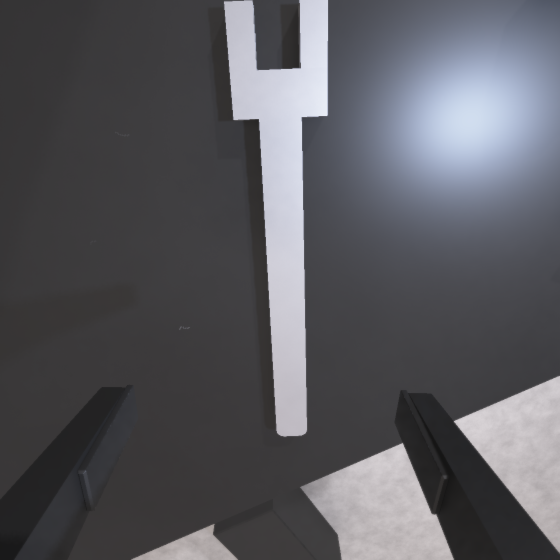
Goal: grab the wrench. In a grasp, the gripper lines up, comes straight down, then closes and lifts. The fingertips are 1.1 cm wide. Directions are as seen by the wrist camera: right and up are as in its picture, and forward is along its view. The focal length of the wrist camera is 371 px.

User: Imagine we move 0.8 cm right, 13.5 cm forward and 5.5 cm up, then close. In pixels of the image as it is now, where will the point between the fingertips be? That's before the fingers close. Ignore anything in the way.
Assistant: (287, 242)

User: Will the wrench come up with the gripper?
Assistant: Yes.

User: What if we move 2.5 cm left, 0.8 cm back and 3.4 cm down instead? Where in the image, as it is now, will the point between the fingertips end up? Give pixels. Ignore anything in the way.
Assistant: (162, 559)

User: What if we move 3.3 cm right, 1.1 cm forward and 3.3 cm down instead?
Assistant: (383, 506)

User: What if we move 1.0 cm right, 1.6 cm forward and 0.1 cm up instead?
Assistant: (302, 381)

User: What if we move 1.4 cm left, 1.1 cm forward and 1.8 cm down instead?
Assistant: (221, 453)

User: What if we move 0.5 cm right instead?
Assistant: (286, 403)

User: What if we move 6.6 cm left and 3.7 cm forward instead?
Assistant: (86, 368)
